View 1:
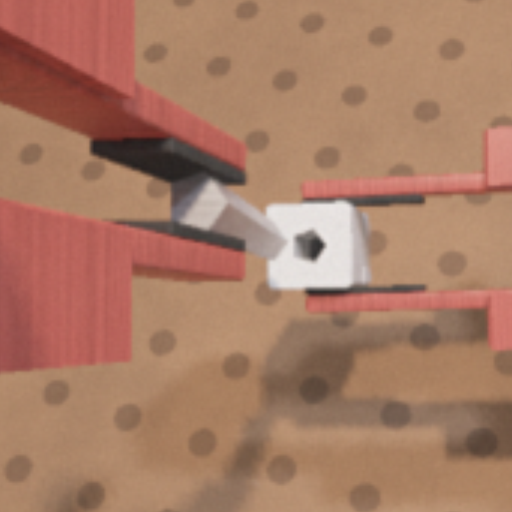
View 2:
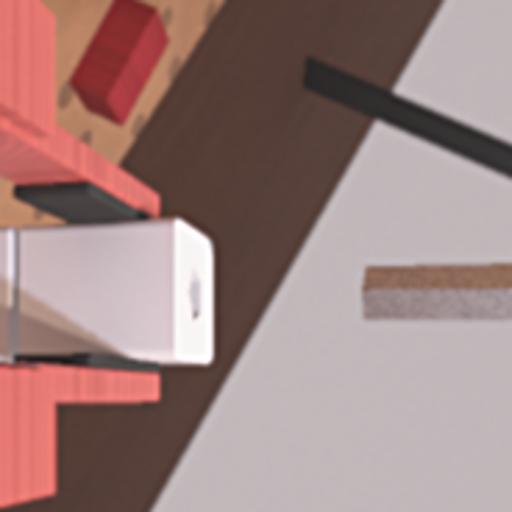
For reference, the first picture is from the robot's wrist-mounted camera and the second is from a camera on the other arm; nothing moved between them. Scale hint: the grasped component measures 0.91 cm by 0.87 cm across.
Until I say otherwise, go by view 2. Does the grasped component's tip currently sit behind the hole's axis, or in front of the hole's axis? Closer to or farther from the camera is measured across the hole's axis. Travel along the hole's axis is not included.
behind
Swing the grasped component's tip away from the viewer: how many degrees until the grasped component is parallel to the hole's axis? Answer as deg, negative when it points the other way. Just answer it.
-5
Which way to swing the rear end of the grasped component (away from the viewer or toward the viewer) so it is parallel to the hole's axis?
away
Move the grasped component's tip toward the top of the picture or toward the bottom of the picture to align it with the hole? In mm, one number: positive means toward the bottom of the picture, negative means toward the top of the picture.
-0.6
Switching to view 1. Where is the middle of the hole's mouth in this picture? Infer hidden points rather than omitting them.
[308, 246]
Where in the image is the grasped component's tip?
[268, 242]
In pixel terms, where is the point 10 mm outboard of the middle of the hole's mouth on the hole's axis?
[302, 244]
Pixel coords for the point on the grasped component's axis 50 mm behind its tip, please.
[236, 224]
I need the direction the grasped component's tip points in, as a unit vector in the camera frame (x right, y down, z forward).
[0.08, -0.03, 1.00]
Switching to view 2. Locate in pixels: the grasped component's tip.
[366, 294]
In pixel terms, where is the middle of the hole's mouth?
[195, 295]
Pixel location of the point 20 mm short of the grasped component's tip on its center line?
[489, 293]
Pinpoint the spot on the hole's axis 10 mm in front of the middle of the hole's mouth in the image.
[253, 293]
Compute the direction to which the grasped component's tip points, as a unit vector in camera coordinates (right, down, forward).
[-0.95, -0.03, 0.31]
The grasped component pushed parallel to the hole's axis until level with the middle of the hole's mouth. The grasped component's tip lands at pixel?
[202, 298]
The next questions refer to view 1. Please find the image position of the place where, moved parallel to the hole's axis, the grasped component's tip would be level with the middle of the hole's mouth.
[291, 246]
